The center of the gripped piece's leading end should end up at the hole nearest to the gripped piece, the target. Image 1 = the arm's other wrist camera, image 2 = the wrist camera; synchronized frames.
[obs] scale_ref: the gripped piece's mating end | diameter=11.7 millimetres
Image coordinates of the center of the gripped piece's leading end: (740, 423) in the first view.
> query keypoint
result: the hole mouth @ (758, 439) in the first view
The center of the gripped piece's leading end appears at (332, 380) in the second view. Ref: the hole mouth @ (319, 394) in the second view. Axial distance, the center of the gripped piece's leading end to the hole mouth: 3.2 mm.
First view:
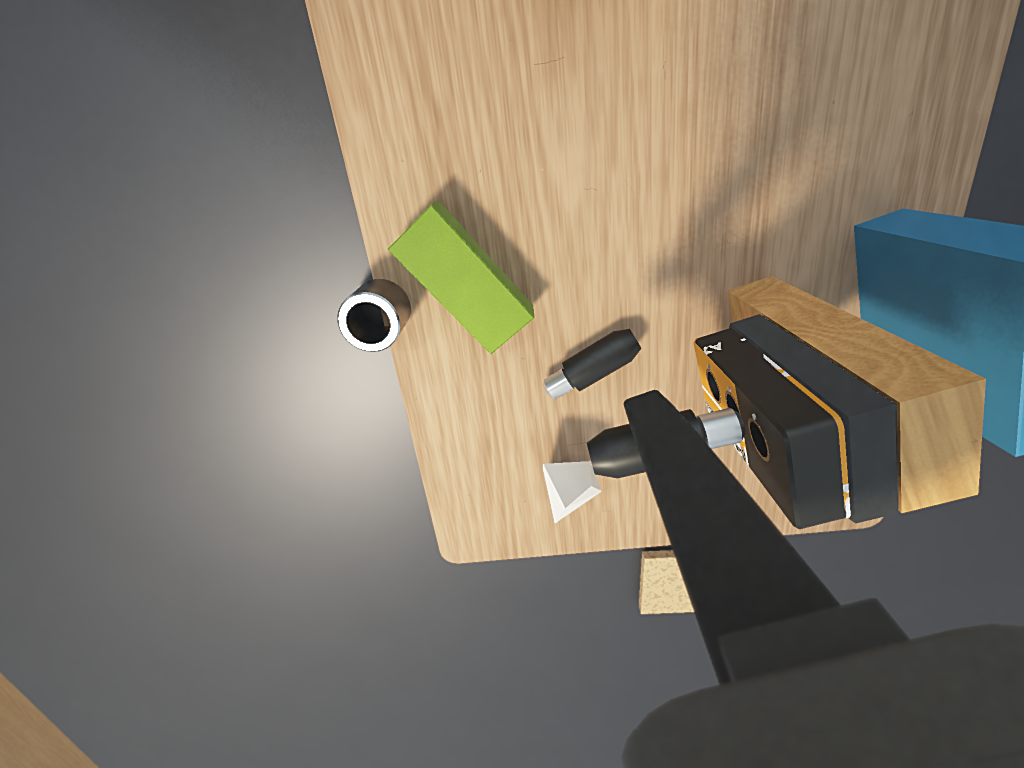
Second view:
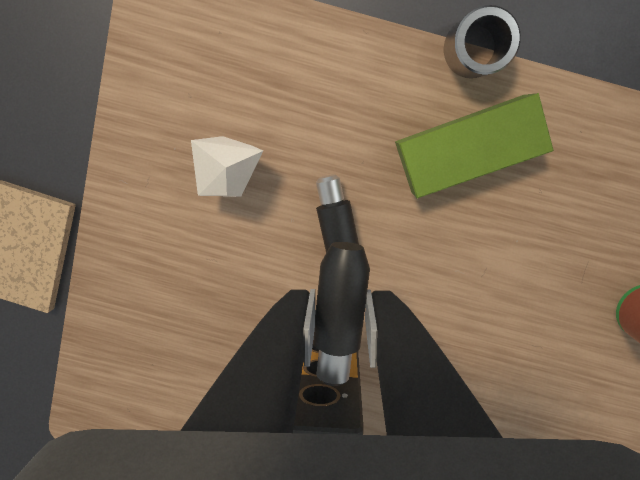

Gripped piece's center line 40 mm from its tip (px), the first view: (618, 452)
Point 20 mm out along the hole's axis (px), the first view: (695, 456)
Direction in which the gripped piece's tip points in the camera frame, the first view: [0.96, -0.25, -0.13]
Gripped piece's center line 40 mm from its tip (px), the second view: (344, 273)
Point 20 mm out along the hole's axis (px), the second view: (321, 341)
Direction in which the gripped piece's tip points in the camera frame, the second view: [-0.10, 0.97, 0.23]
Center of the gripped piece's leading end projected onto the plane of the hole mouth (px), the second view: (331, 388)
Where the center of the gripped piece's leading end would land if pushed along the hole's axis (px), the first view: (750, 420)
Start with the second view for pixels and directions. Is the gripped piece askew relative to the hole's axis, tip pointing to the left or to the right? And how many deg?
Left, 3 deg
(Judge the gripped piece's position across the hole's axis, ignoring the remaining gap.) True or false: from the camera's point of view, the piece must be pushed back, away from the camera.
False
